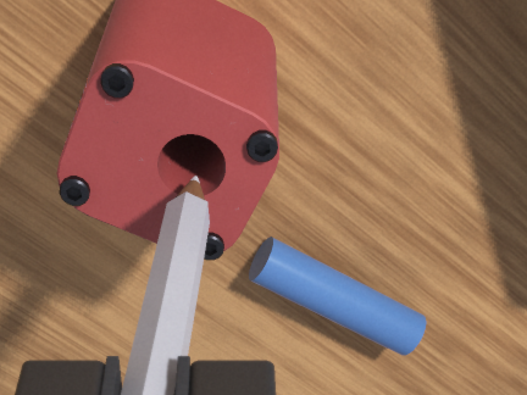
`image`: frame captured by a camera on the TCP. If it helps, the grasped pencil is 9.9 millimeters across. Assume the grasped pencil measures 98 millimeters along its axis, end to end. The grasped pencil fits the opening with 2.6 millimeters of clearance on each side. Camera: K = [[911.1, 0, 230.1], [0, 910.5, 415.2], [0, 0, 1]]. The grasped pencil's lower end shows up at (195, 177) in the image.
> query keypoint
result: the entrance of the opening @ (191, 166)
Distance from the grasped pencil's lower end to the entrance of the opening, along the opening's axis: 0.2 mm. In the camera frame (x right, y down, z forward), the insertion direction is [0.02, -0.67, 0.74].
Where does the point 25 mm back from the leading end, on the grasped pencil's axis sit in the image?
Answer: (183, 235)
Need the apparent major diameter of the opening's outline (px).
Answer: 69
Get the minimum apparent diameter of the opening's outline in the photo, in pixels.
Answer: 62
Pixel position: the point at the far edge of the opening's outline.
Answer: (188, 197)
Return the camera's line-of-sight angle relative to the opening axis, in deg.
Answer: 27
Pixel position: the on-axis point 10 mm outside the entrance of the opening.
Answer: (189, 188)
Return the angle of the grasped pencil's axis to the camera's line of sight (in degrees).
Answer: 28
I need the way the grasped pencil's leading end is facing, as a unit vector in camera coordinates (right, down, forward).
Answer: [0.07, -0.66, 0.74]
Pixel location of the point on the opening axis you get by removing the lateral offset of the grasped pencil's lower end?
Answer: (191, 166)
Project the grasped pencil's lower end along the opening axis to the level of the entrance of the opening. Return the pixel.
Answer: (195, 177)
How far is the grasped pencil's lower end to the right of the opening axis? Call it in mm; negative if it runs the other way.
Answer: +1
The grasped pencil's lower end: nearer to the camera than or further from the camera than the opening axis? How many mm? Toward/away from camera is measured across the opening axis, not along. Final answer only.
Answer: 2 mm further
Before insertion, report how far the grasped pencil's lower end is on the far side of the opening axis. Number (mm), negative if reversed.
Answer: +2
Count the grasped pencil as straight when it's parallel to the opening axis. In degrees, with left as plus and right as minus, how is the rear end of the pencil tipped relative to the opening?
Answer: +3°
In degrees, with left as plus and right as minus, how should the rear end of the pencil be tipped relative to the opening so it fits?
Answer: -3°
